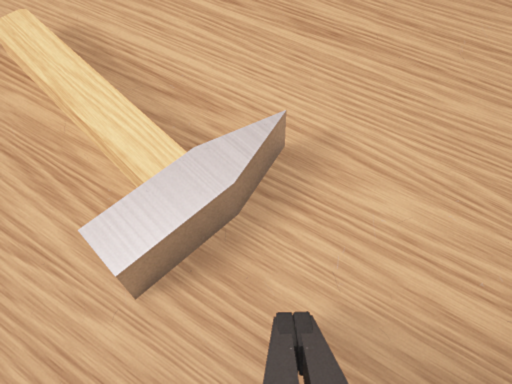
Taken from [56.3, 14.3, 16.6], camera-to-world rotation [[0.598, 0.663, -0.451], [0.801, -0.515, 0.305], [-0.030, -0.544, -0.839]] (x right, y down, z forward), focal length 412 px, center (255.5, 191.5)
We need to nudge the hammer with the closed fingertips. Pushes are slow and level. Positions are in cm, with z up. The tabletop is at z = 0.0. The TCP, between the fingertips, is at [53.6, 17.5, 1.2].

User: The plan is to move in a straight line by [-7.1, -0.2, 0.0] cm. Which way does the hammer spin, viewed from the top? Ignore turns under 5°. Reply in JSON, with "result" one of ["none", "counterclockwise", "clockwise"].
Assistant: {"result": "none"}
